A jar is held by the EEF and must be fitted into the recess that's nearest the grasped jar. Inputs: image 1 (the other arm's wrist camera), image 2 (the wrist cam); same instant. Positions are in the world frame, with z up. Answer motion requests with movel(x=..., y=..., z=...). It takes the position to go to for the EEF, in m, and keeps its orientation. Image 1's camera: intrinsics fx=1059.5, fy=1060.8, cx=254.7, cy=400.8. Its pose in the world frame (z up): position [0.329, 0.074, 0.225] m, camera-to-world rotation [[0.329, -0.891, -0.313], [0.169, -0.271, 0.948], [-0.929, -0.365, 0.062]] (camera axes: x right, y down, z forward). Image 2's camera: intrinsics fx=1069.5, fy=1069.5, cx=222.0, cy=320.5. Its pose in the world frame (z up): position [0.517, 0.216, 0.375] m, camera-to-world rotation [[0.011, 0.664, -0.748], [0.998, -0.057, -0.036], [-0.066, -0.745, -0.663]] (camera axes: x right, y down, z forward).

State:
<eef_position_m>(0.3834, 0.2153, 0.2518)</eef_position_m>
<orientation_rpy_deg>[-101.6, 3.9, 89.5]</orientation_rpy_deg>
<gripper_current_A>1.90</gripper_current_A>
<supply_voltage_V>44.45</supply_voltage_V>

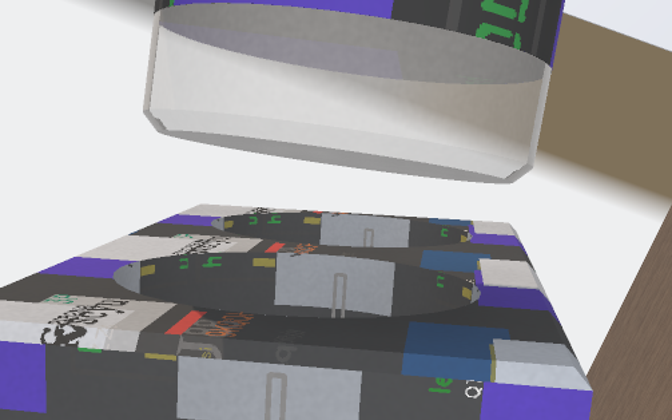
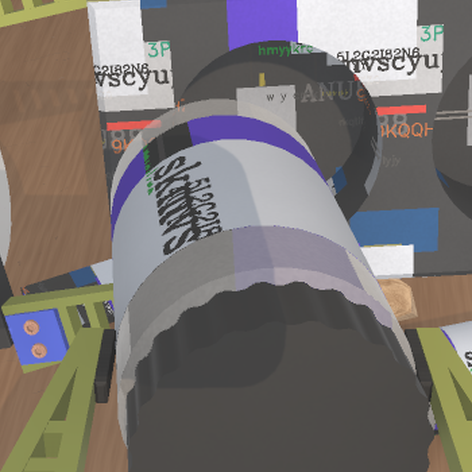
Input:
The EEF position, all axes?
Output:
(0.3834, 0.2153, 0.2518)

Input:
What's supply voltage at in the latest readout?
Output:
44.45 V
